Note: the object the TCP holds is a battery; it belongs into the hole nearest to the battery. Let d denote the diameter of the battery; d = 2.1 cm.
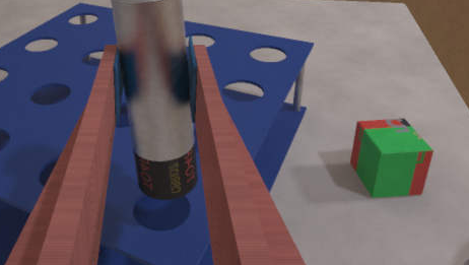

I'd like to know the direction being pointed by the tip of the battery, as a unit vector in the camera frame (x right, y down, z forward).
[0.10, 0.92, 0.39]
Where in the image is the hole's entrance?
(161, 207)
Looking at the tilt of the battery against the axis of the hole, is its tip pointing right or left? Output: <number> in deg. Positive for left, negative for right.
-4
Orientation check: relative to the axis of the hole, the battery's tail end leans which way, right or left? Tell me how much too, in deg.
left, 4°
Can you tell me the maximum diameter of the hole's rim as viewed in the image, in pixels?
58 px
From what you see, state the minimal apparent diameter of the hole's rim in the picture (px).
43 px
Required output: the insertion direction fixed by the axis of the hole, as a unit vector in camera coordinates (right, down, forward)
[0.04, 0.90, 0.43]
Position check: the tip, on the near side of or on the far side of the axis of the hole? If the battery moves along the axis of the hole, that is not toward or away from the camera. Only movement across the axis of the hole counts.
near side
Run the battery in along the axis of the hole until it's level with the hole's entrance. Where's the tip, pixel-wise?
(169, 215)
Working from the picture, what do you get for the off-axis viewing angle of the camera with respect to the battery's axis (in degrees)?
50°
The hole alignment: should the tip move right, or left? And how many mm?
left, 2.8 mm
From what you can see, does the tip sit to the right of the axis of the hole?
yes
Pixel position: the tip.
(167, 179)
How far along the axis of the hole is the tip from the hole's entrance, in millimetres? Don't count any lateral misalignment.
16.8 mm
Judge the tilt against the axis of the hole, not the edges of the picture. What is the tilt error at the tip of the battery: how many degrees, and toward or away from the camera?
3° toward the camera
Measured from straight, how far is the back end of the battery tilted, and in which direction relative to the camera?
3°, away from the camera
